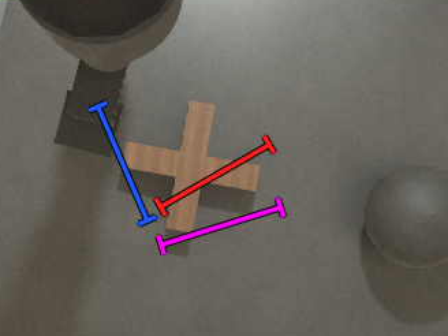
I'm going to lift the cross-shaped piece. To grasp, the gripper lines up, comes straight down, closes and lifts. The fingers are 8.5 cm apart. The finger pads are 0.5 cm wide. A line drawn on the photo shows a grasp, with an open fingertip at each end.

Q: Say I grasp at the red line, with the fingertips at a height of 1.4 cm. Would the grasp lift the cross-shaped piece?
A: Yes
